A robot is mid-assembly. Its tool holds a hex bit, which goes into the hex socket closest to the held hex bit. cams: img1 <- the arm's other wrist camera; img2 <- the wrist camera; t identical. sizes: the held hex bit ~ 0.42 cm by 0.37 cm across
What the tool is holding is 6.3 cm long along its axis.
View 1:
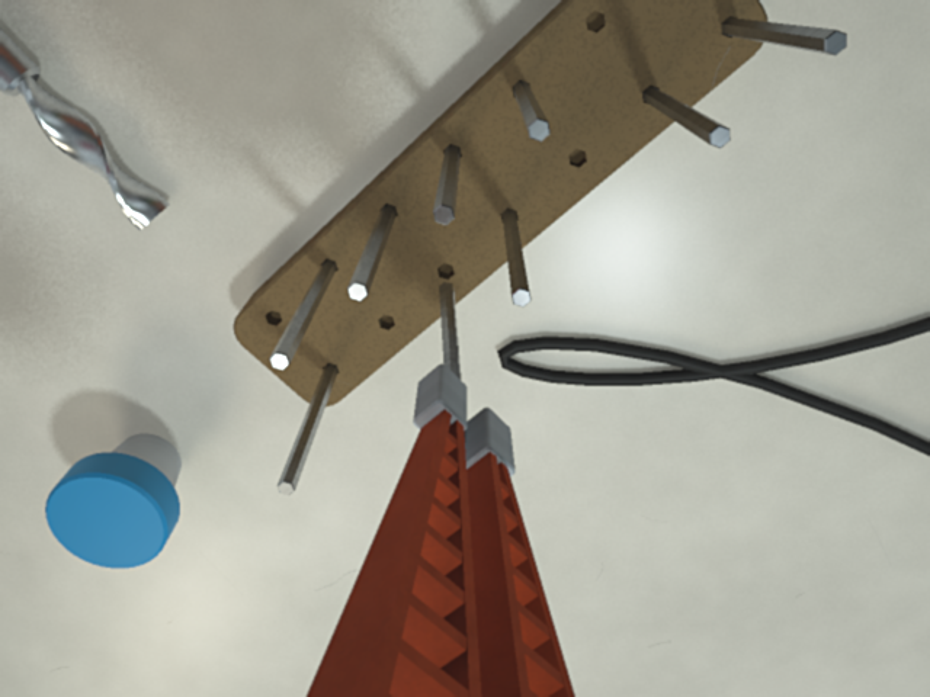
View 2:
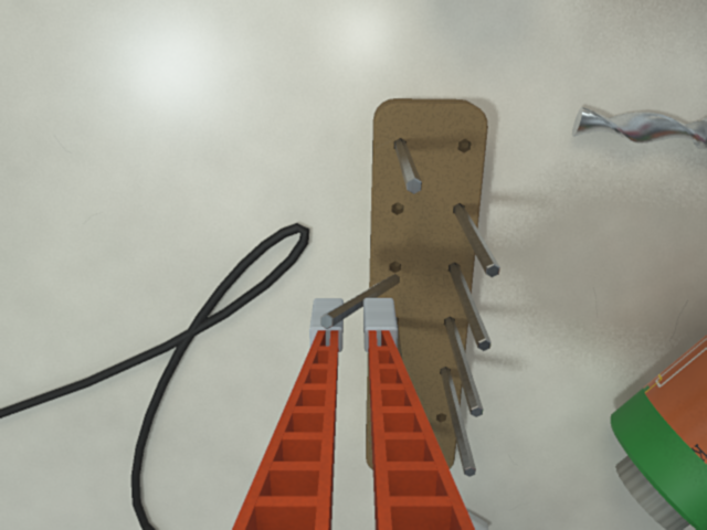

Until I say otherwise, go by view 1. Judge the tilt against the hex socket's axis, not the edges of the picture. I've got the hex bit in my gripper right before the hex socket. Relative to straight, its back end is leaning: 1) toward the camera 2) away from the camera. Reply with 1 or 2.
2
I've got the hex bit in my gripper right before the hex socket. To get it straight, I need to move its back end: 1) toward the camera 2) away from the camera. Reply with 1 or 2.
1
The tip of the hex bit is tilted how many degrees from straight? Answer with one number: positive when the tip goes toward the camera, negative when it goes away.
+23°
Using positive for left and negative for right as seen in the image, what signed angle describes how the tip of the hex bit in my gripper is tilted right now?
7°
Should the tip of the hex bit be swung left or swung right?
It should be swung right.
